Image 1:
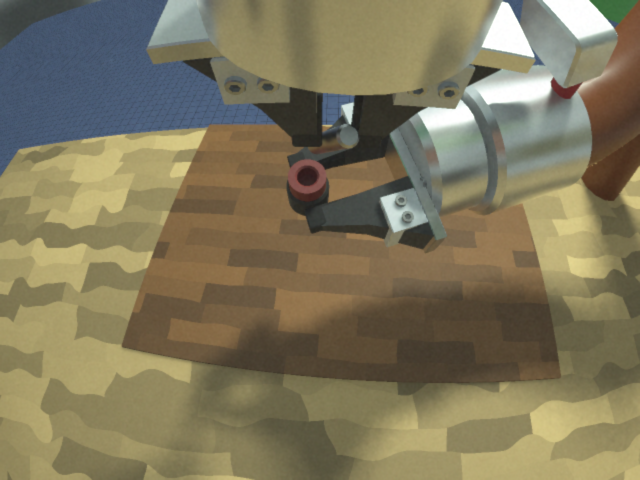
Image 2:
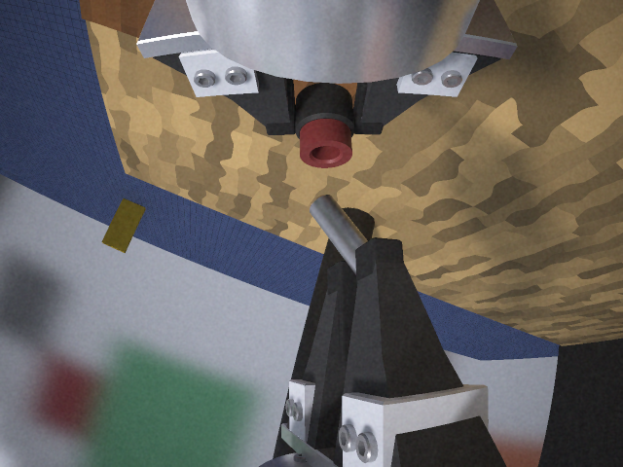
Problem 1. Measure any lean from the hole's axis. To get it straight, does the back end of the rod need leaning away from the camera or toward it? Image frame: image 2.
Away from the camera

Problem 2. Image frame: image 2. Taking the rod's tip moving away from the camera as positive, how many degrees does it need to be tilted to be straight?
-10°

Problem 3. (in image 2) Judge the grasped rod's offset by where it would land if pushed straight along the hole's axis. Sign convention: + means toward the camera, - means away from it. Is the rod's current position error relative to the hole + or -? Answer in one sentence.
The error is +.

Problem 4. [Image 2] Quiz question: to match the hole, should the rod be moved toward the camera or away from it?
Away from it

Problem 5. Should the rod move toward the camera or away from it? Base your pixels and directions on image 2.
away

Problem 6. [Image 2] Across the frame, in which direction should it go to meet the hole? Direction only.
right

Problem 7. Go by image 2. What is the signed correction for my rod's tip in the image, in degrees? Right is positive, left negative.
31°

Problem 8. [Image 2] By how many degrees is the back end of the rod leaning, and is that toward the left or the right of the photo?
31°, toward the right.
